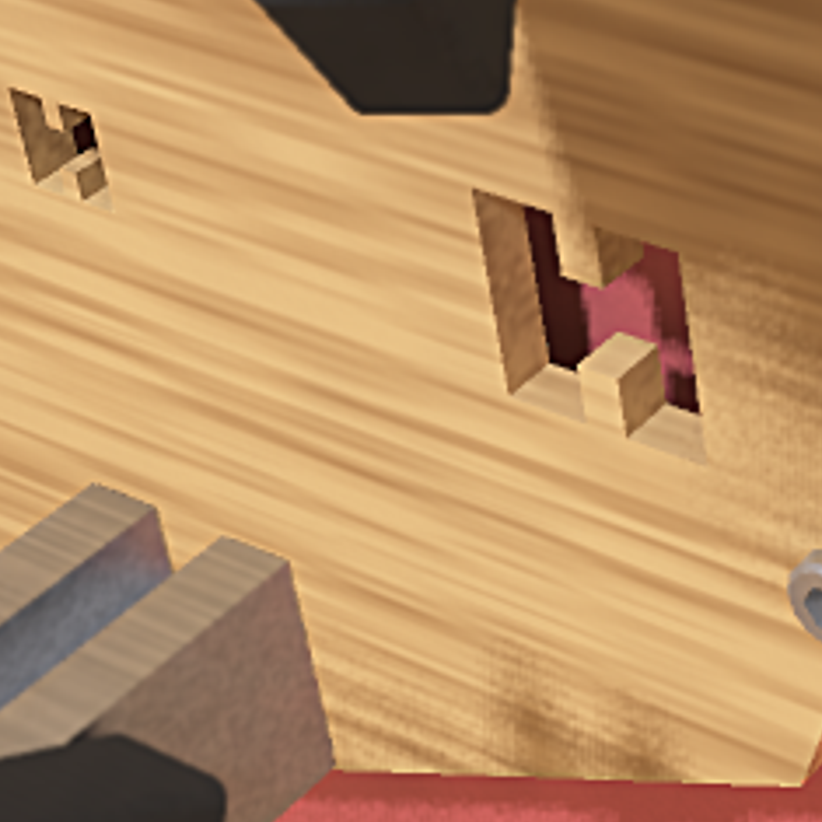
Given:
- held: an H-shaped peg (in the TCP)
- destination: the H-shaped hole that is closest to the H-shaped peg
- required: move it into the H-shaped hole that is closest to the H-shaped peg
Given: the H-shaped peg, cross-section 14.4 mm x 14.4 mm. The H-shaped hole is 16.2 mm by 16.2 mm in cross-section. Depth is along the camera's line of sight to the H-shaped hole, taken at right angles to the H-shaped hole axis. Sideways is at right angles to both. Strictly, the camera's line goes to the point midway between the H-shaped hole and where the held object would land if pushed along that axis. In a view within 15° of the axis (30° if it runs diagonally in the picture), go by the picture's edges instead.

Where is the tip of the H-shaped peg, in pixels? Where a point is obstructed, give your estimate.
(223, 617)
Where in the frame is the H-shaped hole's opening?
(589, 327)
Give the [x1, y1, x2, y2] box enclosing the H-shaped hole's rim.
[475, 193, 705, 459]
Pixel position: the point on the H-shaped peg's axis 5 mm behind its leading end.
(155, 673)
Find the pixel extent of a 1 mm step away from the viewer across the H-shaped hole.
9.7
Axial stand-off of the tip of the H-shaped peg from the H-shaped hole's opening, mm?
30 mm
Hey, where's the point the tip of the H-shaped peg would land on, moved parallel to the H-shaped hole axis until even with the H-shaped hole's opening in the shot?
(579, 327)
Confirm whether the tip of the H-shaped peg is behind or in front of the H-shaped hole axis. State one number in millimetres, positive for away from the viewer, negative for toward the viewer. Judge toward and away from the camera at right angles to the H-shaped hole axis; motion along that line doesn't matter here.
1
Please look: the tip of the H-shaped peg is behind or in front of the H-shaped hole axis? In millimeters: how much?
1 mm behind
